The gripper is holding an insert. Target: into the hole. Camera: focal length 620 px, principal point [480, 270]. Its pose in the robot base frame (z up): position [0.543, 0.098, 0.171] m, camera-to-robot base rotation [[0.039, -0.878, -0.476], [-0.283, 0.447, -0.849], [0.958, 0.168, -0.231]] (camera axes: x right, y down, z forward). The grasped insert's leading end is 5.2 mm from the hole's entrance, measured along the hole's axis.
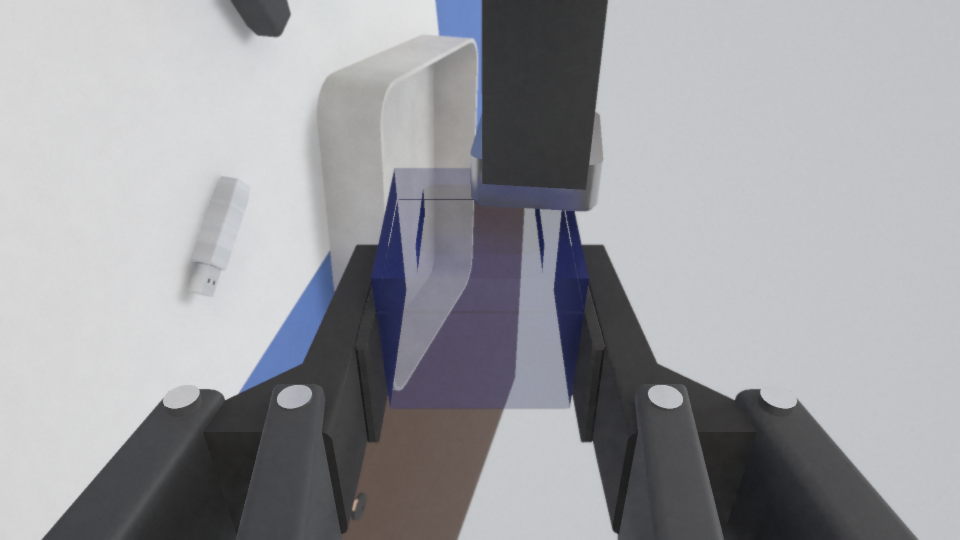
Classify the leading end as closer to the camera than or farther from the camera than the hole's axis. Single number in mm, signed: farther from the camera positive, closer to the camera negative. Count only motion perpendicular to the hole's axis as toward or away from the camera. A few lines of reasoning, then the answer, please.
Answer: Leading end at [535, 179], hole at [479, 216]
Gap along the axis ≈ 5.2 mm
Pushed straight in, it lands at [534, 202]
Its miss has a component of 15.3 px farther from the camera
Scale that way ≈ 3.01 px/mm
Offset = 15.3 / 3.01 = 5.1 mm
=> 5.1
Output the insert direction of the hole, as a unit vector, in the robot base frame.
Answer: [-0.98, -0.19, -0.02]
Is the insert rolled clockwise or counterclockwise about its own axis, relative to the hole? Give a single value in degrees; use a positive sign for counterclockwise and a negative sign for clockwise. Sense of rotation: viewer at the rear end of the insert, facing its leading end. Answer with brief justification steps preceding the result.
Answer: Across its leading end, its midline runs from [480, 176] to [592, 182]
Matched to the hole, that would run from [479, 179] to [592, 179]
So it's rolled about 7° clockwise
=> -7
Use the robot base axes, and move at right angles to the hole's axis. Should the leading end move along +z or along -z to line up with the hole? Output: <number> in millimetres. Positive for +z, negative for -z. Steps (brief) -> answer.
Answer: Move right ≈ -10.0 mm, along [0.03, -0.23, 0.97]
Move farther from the camera ≈ -5.1 mm, along [0.19, -0.95, -0.23]
z: -10.0 × 0.97 + -5.1 × -0.23 = -8.5 mm
=> -8.5
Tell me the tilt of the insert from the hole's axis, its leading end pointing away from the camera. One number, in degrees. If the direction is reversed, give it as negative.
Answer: -2
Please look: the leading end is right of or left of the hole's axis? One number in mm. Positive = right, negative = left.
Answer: 10.0
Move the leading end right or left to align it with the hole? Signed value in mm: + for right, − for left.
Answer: -10.0
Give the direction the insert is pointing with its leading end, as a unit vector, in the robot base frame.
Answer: [-0.99, -0.16, 0.00]
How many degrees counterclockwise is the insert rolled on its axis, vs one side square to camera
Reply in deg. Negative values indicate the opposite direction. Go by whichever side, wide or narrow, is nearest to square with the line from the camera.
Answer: -1
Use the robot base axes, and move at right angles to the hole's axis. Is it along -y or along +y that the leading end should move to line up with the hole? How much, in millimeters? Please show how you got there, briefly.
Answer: Move right ≈ -10.0 mm, along [0.03, -0.23, 0.97]
Move farther from the camera ≈ -5.1 mm, along [0.19, -0.95, -0.23]
y: -10.0 × -0.23 + -5.1 × -0.95 = 7.1 mm
=> +y, 7.1 mm
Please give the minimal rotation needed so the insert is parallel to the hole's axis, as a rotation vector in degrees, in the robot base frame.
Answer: [0, -1, 2]
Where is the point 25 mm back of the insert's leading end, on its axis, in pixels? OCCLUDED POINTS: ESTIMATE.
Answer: [543, 40]
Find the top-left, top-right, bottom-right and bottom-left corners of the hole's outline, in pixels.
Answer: [423, 184], [536, 184], [545, 254], [414, 254]
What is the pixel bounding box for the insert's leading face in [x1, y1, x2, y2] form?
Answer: [472, 150, 594, 212]
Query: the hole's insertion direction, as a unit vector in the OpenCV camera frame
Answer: [0.00, 0.77, 0.63]
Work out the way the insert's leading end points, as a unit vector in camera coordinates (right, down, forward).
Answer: [0.00, 0.80, 0.61]
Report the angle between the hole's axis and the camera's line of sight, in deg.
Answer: 56 degrees
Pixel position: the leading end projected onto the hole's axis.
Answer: [479, 192]
